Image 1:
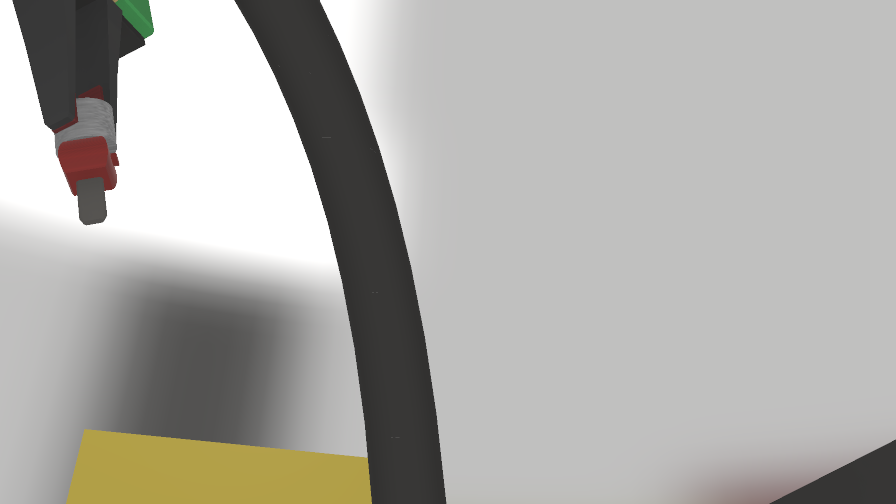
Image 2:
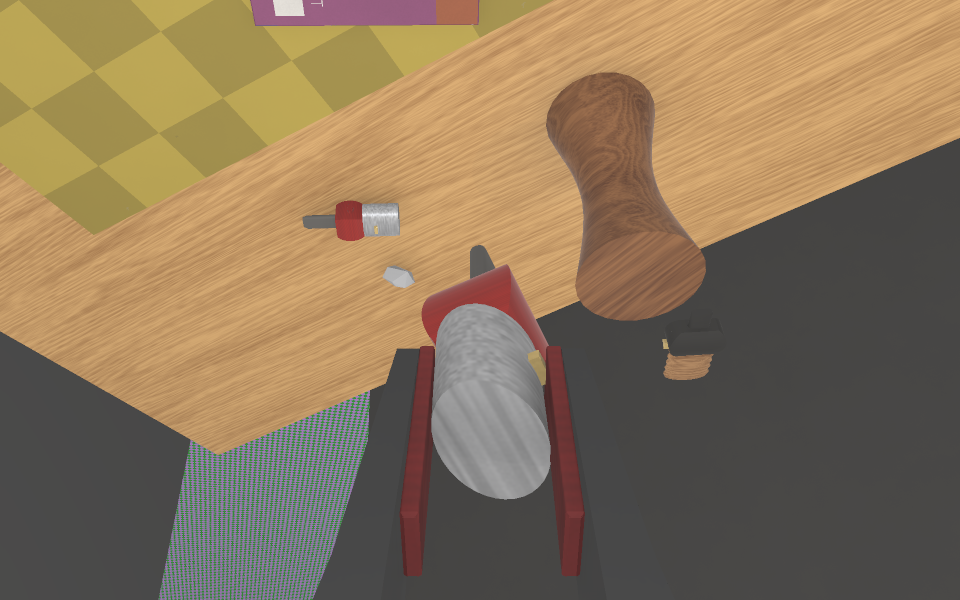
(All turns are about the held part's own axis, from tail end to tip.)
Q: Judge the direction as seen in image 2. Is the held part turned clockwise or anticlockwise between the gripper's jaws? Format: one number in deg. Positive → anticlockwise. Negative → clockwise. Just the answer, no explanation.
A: +24.8
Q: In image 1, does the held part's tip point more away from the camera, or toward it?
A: toward
